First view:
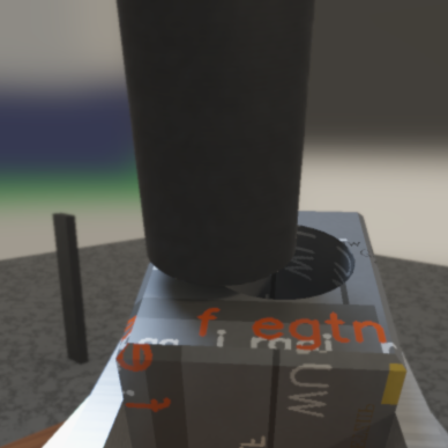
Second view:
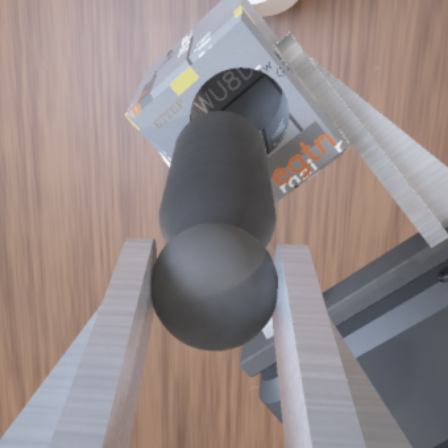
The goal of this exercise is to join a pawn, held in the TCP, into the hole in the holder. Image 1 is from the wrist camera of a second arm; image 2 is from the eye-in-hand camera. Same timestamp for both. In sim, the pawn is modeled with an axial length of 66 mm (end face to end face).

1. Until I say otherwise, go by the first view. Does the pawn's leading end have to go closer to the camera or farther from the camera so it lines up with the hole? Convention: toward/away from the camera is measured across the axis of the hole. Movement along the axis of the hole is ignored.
Farther

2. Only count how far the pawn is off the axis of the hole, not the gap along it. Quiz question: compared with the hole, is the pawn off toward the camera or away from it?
Toward it

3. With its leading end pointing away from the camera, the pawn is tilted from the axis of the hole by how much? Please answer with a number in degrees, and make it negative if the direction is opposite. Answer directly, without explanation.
-1

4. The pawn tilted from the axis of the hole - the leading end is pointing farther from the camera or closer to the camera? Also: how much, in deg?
Closer, 1 degree

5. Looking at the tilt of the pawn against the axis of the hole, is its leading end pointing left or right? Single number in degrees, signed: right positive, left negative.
0
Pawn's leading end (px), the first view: (220, 248)
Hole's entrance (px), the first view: (278, 257)
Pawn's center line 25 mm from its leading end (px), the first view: (216, 49)
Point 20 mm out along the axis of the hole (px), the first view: (287, 117)
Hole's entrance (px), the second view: (239, 118)
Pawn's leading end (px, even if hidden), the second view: (219, 156)
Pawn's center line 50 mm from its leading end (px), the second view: (214, 264)
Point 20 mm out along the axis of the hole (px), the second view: (241, 147)
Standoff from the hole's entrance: 3.0 mm
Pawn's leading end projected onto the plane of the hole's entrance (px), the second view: (219, 151)
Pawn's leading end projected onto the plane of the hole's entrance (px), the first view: (221, 266)

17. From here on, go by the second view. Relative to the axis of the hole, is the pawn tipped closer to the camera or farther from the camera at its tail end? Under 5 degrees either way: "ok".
ok
